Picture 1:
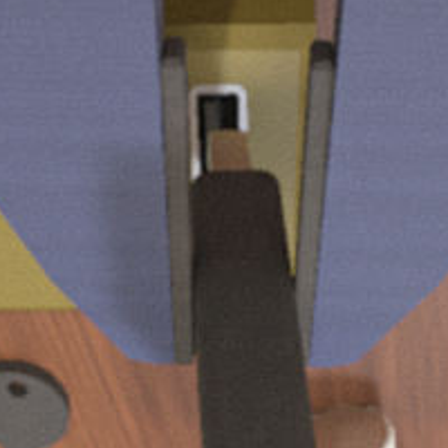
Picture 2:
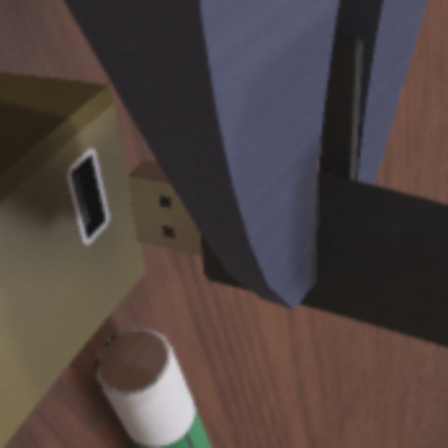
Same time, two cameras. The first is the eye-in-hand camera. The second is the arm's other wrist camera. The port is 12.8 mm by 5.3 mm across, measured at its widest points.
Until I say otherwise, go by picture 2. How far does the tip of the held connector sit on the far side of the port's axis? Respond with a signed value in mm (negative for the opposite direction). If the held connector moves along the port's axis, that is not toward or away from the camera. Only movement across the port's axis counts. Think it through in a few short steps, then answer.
Picture 2: tip at (139, 200), port at (89, 197)
Picture 1: tip at (227, 180), port at (219, 146)
Let g be the gap along the axis, d the offset away from picture 2's camera, and s the offset downward in picture 2
s ≈ -1.2 mm
In picture 2 it looks 7.1 mm out along the axis: 0.82 g + 0.57 d = 7.1
In picture 1 it looks 1.2 mm across the axis (right is positive): 0.79 d - 0.61 s = 1.2
Solving: g = 8.2 mm, d = 0.6 mm
Final answer: +0.6
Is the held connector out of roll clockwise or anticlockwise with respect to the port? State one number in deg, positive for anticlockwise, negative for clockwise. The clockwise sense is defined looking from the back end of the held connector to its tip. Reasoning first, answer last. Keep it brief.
Across its tip, its midline runs from (134, 166) to (143, 233)
Matched to the port, that would run from (134, 166) to (144, 232)
So it's rolled about 2° clockwise
Final answer: -2
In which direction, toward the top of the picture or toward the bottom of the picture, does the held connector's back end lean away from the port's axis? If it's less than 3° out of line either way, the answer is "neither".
neither
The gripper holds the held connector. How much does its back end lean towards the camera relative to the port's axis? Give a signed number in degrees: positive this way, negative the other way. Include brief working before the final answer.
Tip at (139, 200)
30 mm back along its center line: (338, 247)
If it were straight, that would be at (332, 251)
The difference has a component of 5.4 px further from the camera
At about 2.27 px/mm, that's 5.4 / 2.27 = 2.4 mm
Its back end leans asin(2.4 / 30) = 5° that way, so its tip points nearer to the camera
Final answer: -5
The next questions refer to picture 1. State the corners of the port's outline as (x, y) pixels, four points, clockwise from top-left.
(195, 92), (239, 92), (241, 195), (200, 196)
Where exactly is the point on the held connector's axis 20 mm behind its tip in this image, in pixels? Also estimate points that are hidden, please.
(238, 289)
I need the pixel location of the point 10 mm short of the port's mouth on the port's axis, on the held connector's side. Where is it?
(217, 192)
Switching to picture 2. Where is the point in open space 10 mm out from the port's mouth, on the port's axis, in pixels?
(145, 210)
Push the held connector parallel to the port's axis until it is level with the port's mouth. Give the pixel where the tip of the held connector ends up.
(93, 190)
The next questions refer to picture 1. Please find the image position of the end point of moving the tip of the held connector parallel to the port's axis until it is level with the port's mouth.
(229, 142)
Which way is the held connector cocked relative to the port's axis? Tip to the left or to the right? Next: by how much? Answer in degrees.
5° left
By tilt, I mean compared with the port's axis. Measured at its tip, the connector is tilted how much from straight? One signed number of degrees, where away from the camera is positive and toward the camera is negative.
-2°
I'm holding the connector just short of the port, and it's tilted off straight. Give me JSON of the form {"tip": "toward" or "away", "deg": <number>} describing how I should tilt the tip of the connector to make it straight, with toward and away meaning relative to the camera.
{"tip": "away", "deg": 2}
